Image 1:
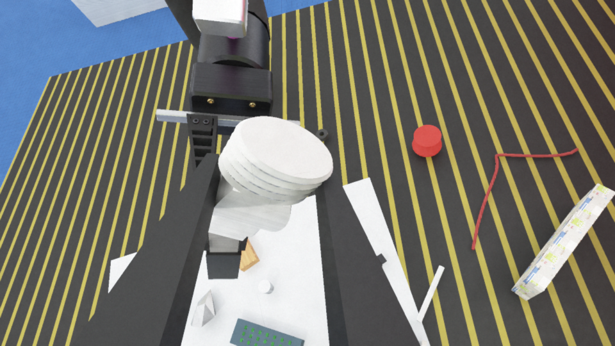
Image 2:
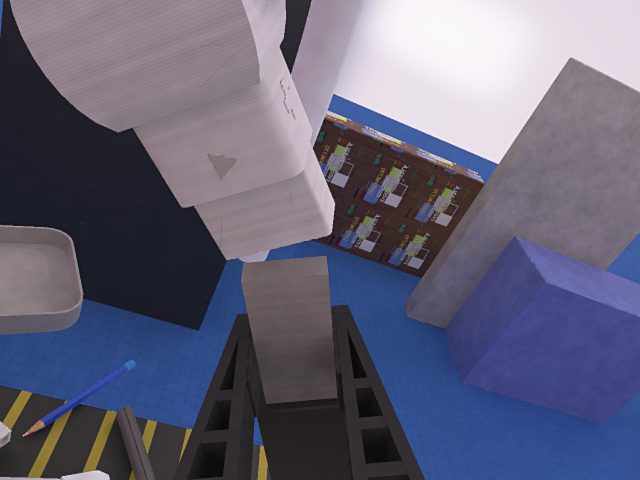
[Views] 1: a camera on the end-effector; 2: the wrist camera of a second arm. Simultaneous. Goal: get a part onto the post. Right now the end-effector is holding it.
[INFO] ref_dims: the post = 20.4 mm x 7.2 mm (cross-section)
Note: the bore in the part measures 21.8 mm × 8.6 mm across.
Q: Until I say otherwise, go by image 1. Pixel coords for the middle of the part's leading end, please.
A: (224, 226)

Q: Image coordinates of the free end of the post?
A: (224, 223)

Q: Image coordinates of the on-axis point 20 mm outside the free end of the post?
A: (225, 209)

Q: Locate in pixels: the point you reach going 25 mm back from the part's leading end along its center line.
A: (237, 210)

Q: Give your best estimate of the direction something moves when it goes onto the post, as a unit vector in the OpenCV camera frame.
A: [-0.21, 0.52, 0.83]

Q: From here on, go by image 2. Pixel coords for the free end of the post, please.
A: (284, 268)

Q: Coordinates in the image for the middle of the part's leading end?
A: (281, 231)

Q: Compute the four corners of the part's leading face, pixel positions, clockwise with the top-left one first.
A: (237, 228), (335, 202), (332, 235), (225, 261)

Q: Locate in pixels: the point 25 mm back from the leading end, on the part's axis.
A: (235, 139)

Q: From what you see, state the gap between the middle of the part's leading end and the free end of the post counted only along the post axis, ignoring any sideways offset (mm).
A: 7.3

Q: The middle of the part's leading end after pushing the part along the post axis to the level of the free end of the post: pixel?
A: (284, 256)

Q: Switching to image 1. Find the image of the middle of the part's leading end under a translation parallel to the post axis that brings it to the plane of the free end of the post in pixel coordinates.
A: (224, 230)

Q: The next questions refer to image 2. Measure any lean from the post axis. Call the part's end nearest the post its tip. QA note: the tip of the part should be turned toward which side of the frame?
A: Left

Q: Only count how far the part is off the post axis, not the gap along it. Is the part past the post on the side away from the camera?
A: Yes

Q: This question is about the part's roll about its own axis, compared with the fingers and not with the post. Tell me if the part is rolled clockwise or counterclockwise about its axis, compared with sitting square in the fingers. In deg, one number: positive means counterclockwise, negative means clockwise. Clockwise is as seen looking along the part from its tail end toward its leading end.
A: -4

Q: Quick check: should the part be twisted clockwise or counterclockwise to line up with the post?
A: counterclockwise

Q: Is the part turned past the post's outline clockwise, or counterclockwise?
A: clockwise
